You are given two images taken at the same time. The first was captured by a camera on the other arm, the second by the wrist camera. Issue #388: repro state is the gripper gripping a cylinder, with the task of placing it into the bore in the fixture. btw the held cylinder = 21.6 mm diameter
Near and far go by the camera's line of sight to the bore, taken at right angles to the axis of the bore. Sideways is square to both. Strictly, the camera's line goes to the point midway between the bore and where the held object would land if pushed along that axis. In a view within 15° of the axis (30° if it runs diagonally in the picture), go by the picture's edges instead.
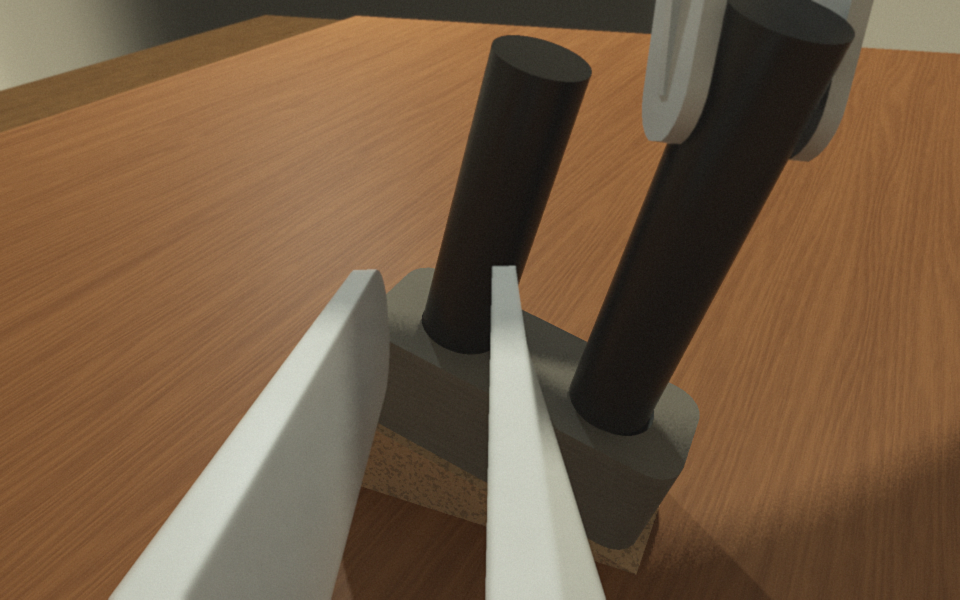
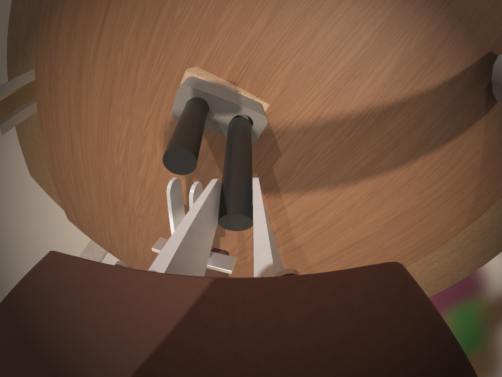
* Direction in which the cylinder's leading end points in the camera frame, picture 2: [-0.01, -0.79, 0.62]

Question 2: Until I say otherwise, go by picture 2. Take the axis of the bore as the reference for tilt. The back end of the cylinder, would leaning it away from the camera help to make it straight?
No

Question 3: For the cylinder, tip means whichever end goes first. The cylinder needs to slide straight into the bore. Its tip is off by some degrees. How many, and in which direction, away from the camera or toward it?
3.8 degrees, toward the camera.

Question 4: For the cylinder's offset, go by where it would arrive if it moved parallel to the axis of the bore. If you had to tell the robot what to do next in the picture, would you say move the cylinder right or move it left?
I'd say move it right.

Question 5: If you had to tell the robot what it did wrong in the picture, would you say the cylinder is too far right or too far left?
I'd say it's too far left.
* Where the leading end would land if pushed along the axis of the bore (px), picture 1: (607, 403)
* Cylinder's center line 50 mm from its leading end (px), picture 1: (680, 249)
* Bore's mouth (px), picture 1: (613, 402)

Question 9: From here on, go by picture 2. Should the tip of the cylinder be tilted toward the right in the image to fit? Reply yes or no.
no

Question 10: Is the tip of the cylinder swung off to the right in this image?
Yes.
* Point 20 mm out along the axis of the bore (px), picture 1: (642, 346)
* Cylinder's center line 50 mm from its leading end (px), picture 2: (238, 163)
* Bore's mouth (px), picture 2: (241, 124)
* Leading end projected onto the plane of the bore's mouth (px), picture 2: (239, 125)
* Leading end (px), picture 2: (239, 126)
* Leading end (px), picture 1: (610, 398)
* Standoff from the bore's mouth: 0.2 cm

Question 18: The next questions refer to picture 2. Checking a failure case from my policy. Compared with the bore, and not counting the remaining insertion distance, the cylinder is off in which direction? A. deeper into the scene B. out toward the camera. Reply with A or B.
A

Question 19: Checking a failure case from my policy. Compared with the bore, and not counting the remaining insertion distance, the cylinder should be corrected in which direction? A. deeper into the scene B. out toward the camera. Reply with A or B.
B

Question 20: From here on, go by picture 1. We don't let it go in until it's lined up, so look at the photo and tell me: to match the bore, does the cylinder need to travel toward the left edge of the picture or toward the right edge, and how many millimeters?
Toward the right edge, 1 mm

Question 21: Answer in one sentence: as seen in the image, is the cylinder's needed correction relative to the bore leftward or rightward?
Its needed correction is rightward.

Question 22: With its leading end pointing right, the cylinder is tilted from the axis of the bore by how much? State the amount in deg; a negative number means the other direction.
1.3
